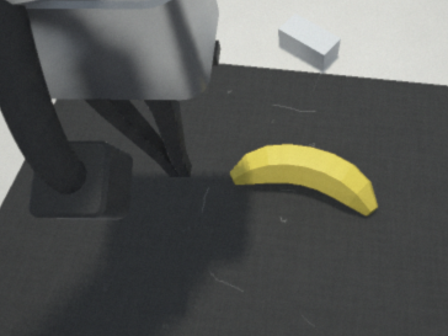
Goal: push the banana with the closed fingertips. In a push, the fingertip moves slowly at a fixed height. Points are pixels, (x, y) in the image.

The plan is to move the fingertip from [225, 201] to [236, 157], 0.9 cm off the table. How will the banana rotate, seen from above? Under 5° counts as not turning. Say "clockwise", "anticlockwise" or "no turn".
clockwise
